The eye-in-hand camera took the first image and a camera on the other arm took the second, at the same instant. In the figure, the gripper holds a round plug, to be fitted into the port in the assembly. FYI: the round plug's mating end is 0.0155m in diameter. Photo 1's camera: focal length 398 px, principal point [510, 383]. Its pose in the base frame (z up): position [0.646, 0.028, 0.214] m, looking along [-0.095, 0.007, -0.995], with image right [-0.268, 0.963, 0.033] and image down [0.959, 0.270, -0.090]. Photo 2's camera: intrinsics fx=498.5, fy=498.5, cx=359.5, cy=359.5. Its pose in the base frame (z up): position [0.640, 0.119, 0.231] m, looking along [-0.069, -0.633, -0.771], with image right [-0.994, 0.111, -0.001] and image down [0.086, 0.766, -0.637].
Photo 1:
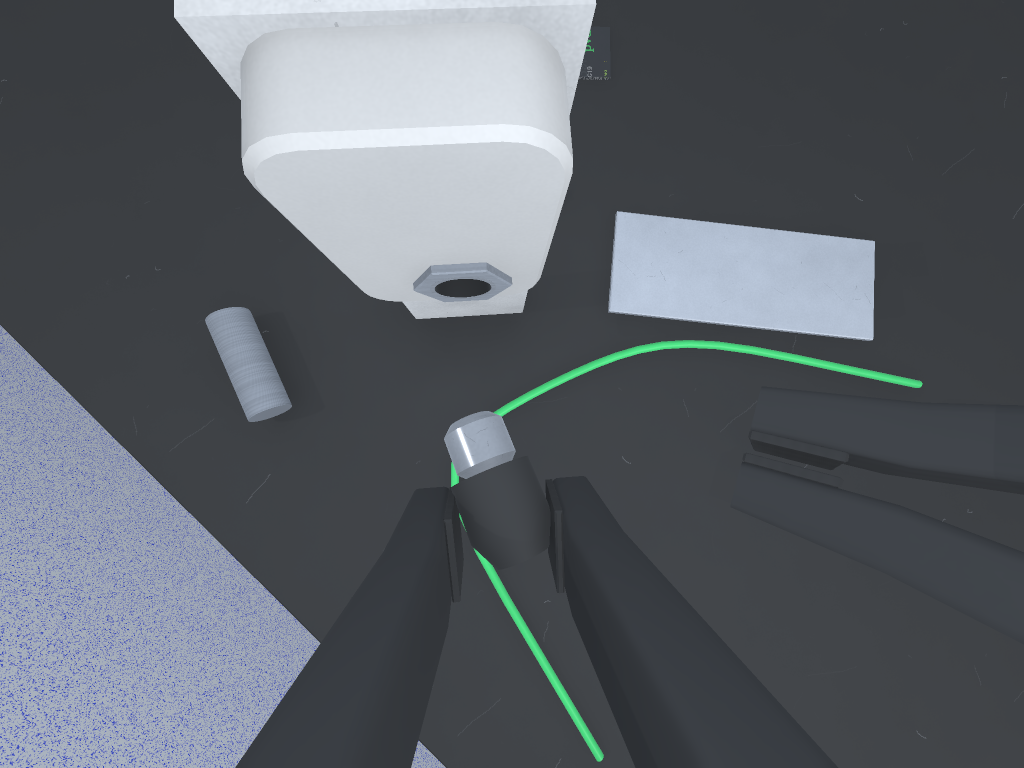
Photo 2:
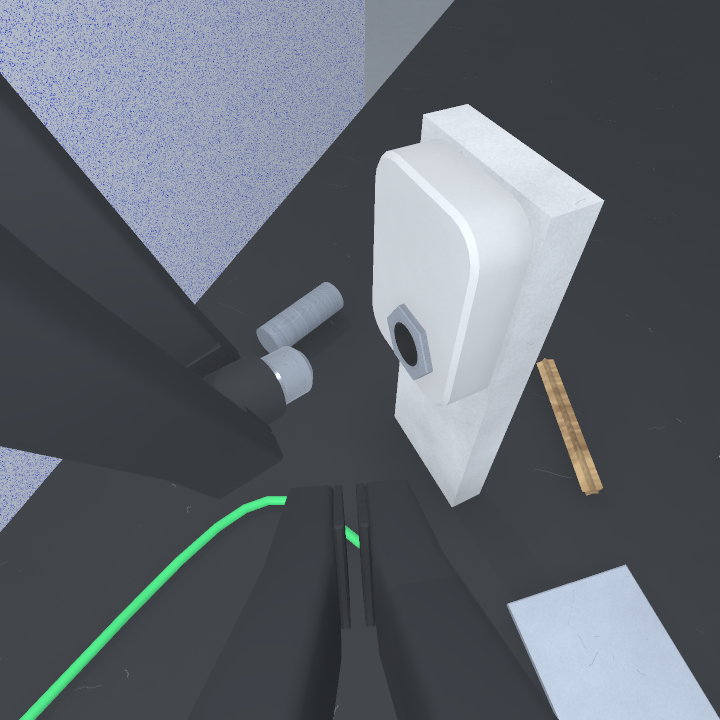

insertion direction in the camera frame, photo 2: [0.90, -0.34, 0.28]
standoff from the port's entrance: 37.2 mm
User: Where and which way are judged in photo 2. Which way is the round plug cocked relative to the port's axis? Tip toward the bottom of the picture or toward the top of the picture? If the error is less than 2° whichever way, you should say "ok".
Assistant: up
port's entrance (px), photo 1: [463, 288]
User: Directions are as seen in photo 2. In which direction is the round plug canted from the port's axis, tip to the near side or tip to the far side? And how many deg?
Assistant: 19° to the far side
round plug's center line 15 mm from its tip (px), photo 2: [261, 388]
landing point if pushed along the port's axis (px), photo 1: [461, 277]
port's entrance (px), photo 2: [405, 344]
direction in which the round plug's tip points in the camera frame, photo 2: [0.71, -0.41, 0.58]
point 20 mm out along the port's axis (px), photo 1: [467, 358]
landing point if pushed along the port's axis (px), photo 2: [407, 327]
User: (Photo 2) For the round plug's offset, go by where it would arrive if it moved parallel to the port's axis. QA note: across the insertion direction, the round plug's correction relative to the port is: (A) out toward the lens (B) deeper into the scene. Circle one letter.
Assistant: B
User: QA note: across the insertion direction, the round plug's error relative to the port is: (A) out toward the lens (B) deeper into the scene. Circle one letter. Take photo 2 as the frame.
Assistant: A
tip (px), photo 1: [470, 419]
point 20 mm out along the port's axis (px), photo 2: [352, 364]
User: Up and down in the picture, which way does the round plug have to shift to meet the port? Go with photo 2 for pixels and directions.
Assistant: Down
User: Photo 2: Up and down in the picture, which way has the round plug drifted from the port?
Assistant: Up
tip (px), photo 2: [301, 366]
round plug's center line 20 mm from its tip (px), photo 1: [499, 495]
